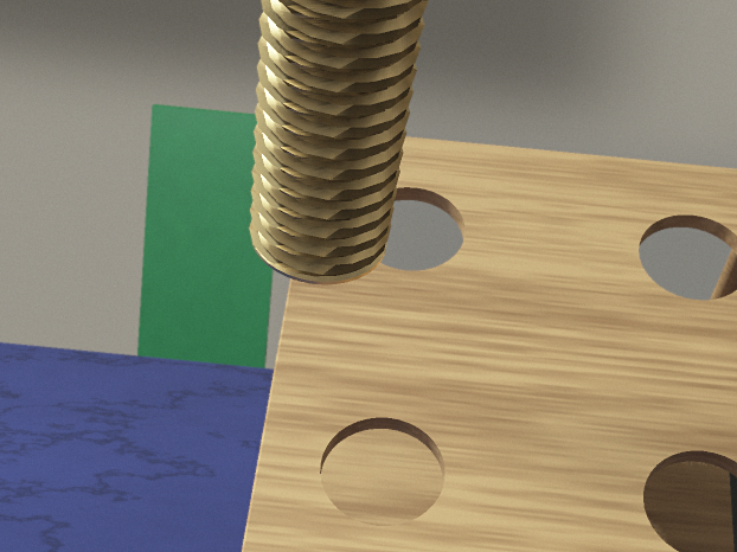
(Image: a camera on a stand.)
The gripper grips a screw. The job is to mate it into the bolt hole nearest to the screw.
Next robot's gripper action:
Tilt the screw's rear end 4 degrees left and 8 degrees toward the camera, pivoting on its tip. Shift the screw 11.1 mm right and 11.0 mm toward the camera. Then slide it straight in.
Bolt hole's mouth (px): (382, 470)
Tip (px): (318, 240)
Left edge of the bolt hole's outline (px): (320, 468)
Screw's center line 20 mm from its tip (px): (331, 123)
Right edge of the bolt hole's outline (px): (445, 472)
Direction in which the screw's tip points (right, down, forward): [-0.11, 0.65, 0.76]
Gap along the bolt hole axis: 45.3 mm
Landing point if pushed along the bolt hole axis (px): (319, 413)
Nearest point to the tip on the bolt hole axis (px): (396, 305)
